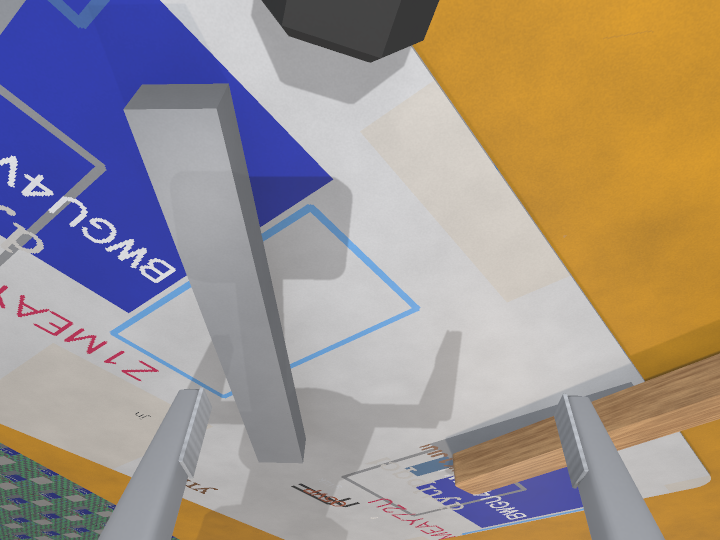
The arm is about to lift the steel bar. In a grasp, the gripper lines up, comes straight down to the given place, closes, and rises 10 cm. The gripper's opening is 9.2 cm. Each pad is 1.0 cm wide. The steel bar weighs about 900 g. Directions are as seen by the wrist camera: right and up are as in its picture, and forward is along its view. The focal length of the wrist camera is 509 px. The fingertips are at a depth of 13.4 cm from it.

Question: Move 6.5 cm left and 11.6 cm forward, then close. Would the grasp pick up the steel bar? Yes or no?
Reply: Yes

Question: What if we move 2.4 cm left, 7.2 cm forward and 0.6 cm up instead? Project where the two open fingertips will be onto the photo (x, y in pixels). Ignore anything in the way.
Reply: [200, 339] and [427, 342]
